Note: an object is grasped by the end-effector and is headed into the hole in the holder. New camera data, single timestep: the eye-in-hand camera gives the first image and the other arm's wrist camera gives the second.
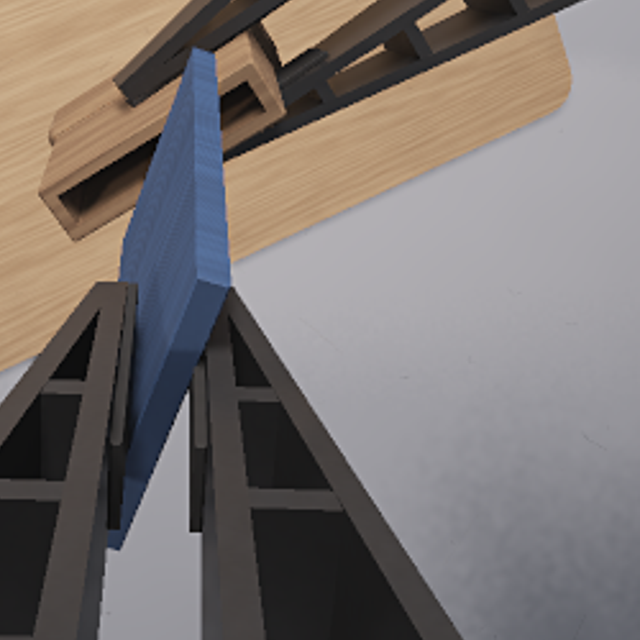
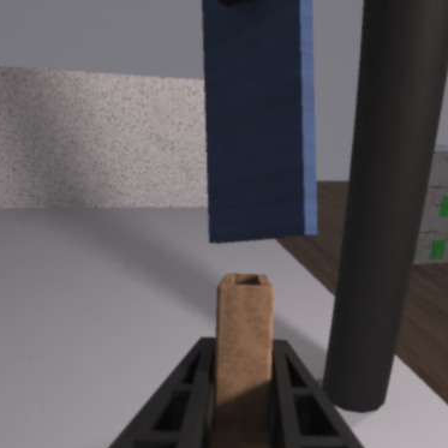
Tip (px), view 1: [167, 151]
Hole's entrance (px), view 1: [160, 154]
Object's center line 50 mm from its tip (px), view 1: [158, 349]
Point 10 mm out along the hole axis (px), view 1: [158, 177]
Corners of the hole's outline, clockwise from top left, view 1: [56, 196], [246, 79], [266, 111], [77, 225]
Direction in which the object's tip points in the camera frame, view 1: [-0.01, -0.45, 0.89]
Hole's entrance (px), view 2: [246, 278]
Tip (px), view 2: [257, 239]
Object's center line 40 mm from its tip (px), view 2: [252, 35]
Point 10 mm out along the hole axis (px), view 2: [247, 229]
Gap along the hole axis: 8.0 mm
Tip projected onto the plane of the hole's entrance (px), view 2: [256, 279]
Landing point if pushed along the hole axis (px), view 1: [168, 133]
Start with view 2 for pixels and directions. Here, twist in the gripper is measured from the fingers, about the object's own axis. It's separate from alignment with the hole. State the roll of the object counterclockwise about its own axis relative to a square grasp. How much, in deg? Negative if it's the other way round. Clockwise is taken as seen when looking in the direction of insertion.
-17
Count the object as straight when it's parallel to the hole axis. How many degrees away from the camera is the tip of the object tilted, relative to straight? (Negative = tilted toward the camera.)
-2°
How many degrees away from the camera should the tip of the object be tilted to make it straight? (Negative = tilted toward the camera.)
2°
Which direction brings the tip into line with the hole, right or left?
Left
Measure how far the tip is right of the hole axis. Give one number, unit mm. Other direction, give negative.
2.1
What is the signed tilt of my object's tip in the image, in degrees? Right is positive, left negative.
4°
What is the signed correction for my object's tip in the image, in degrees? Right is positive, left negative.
-4°
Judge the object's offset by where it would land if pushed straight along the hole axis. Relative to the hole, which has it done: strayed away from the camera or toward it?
toward
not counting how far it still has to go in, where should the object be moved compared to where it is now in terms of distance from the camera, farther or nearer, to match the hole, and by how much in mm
farther, 2.6 mm
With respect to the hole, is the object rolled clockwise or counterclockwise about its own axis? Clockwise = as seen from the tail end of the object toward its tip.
Counterclockwise
